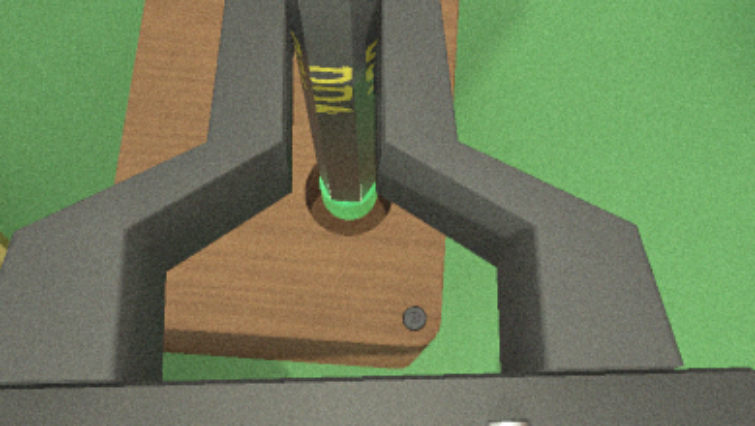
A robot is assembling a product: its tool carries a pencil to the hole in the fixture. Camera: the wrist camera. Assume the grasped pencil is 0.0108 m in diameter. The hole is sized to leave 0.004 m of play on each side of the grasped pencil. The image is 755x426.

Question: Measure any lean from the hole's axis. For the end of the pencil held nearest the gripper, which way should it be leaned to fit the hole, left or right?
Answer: right
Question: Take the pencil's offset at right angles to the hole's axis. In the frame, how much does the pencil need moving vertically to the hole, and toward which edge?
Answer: 3.3 mm, toward the top edge
